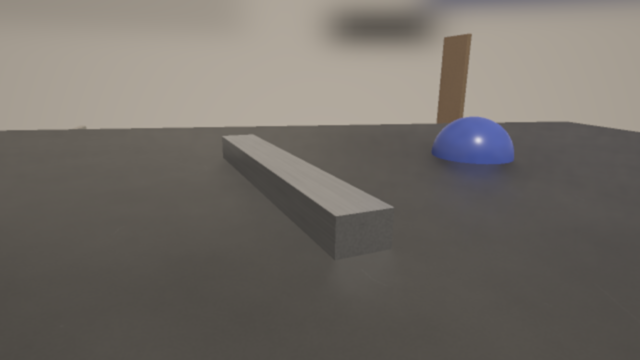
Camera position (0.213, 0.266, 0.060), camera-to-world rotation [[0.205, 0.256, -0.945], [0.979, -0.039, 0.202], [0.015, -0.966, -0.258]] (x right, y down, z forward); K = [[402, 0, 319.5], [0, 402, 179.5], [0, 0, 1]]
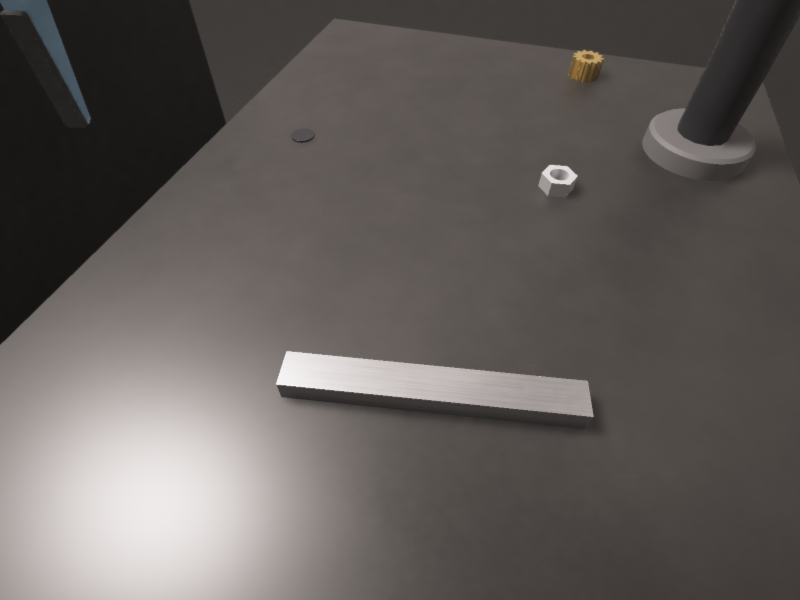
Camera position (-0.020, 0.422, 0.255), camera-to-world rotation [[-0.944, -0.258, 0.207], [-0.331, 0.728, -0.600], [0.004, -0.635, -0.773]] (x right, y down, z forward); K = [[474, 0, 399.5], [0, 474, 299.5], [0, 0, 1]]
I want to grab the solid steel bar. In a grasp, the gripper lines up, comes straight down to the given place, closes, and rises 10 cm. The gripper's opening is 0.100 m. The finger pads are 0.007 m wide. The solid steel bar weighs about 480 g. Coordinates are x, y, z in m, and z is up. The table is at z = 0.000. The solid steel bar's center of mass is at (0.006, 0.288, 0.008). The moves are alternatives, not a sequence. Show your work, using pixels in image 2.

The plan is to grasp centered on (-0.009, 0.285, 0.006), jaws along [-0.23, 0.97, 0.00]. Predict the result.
Open fingertips: (455, 481) and (460, 326)
Their height above the table: 0.006 m
Way in: clear.
The fingers overlap it by 0.010 m from their tips.
Width at the pads: 0.022 m
Once gripped, the pads press on it head-on.
Weight: about 480 g
Center of mass: (431, 389), 0.016 m horizontally from the middle of where it's gripped
The pads can hold that.
Answer: It's held firmly, and lifts cleanly.

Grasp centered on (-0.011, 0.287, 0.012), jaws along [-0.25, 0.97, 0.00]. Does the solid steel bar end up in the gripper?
Open fingertips: (461, 482) and (461, 323)
Their height above the table: 0.012 m
Way in: clear.
The fingers overlap it by 0.003 m from their tips.
Width at the pads: 0.022 m
Once gripped, the pads press on it head-on.
Weight: about 480 g
Center of mass: (431, 389), 0.017 m horizontally from the middle of where it's gripped
The pads can hold that.
Answer: Yes.

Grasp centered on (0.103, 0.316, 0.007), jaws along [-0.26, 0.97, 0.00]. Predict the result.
Open fingertips: (237, 464) and (281, 314)
Their height above the table: 0.007 m
Way in: clear.
Between the pads: nothing. They close 0.008 m to the side of it.
Answer: The fingers miss it, and close on air.
